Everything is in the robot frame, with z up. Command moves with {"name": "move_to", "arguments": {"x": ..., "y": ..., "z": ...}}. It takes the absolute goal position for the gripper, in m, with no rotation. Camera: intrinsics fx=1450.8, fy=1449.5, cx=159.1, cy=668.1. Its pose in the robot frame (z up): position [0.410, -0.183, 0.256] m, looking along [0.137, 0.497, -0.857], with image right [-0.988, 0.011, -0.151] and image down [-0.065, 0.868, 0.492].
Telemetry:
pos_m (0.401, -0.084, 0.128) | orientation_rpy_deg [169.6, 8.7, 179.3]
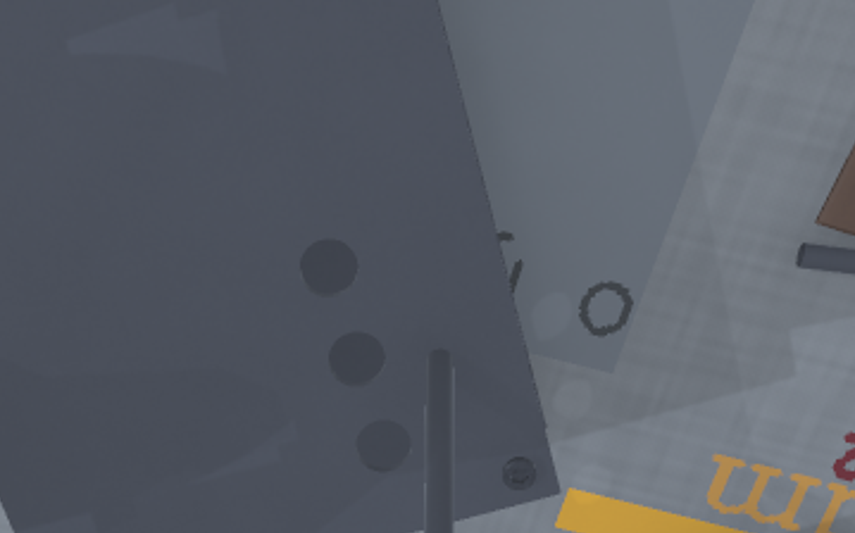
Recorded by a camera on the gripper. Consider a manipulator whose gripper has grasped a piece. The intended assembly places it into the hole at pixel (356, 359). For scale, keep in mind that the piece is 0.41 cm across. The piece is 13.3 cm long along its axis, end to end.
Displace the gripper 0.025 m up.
{"name": "move_to", "arguments": {"x": 0.401, "y": -0.084, "z": 0.153}}
